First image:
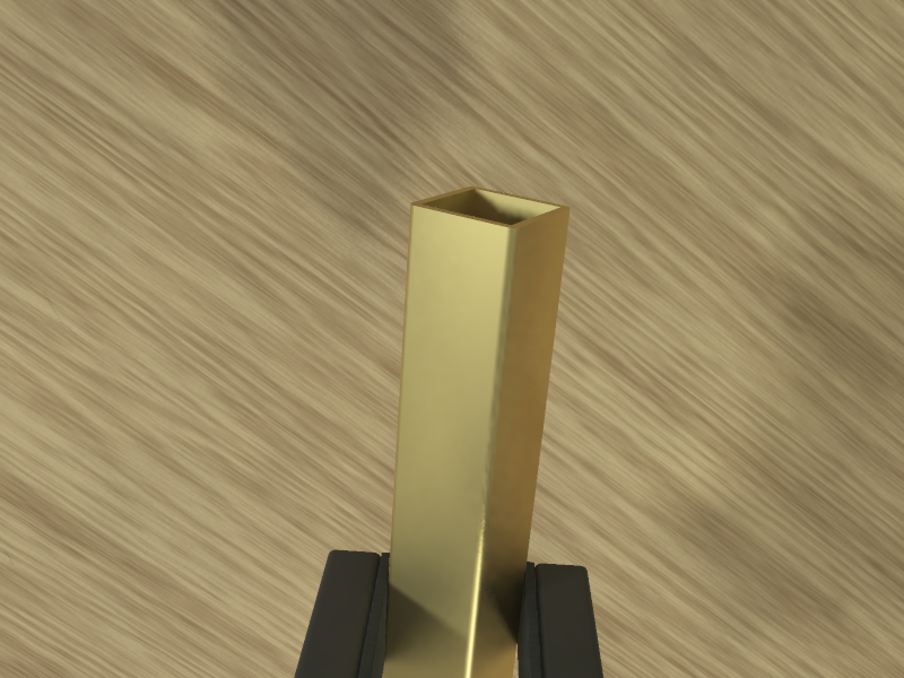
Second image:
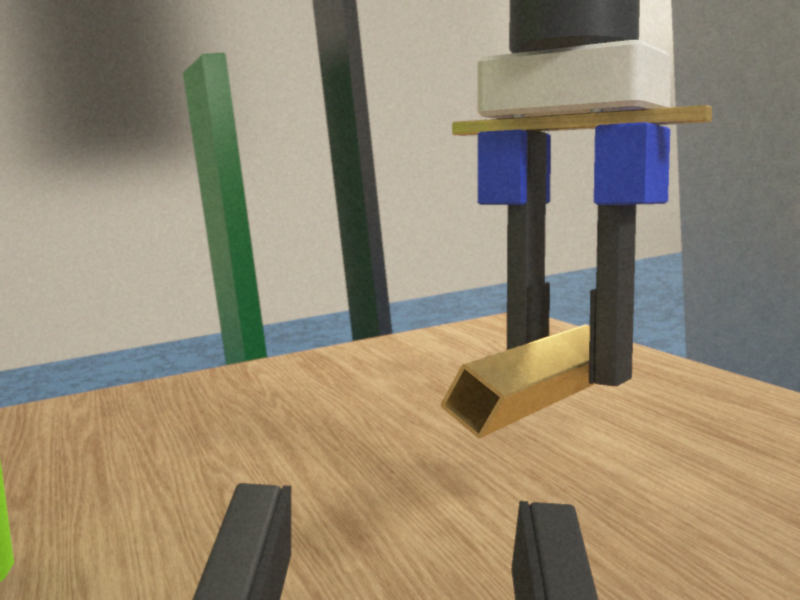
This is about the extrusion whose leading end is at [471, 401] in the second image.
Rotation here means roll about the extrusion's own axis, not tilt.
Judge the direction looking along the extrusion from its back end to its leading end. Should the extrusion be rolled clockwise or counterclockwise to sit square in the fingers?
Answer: Clockwise
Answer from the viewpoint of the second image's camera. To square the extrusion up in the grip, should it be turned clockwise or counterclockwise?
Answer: Counterclockwise
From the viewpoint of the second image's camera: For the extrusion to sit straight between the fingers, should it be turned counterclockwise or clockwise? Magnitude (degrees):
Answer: Counterclockwise, 30°
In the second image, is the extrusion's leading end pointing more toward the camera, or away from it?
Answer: Toward
